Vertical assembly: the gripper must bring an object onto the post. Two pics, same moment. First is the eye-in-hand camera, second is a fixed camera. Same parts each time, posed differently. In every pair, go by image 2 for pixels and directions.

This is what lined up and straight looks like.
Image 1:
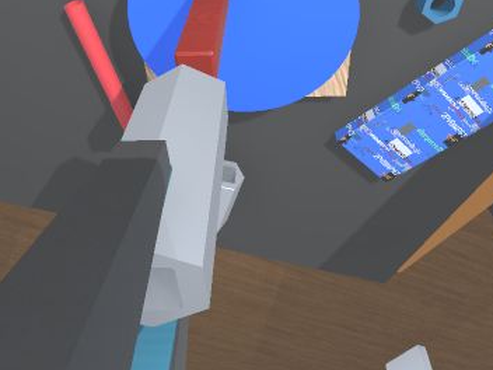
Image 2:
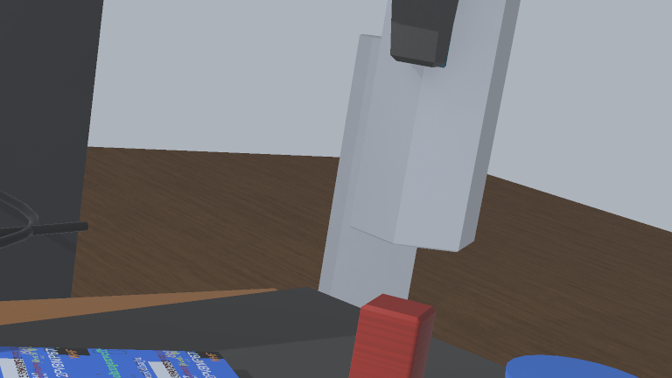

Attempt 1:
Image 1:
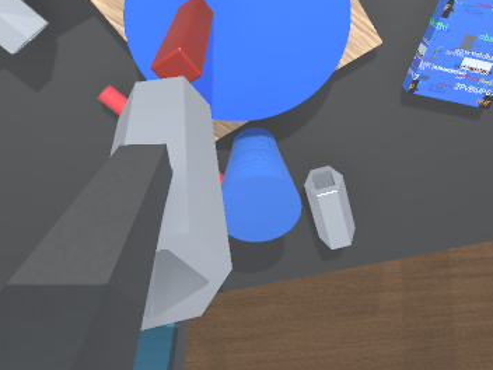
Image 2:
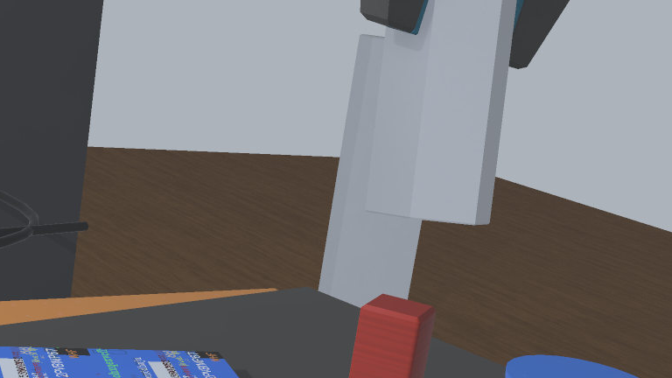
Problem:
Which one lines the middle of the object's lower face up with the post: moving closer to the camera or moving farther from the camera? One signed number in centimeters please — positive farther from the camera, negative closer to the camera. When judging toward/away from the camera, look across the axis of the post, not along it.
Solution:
-0.17
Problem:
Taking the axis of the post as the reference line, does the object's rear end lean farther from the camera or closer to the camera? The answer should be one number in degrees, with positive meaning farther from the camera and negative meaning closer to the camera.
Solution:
+8.3
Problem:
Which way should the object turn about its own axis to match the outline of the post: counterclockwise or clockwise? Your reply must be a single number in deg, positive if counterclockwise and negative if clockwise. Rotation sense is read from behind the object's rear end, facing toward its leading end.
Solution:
+0.8

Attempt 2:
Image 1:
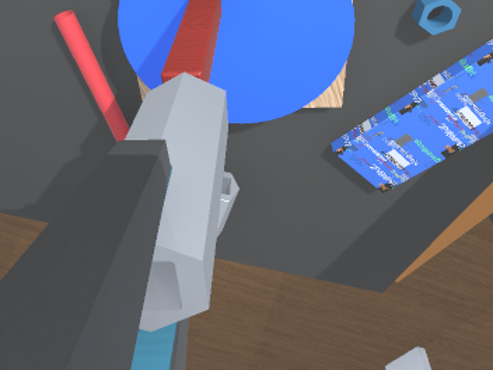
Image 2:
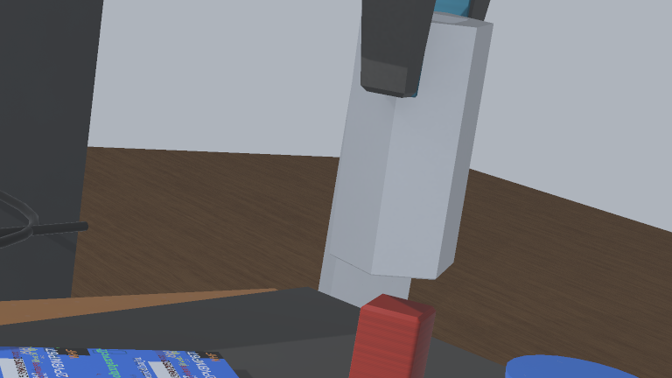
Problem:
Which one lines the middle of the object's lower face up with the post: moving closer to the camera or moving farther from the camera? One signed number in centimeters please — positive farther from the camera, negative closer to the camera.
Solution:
-0.08
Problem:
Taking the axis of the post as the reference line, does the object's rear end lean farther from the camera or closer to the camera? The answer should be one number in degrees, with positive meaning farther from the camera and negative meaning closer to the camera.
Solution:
-4.6
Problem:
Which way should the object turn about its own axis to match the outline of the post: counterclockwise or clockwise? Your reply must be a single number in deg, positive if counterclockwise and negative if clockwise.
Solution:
0.0
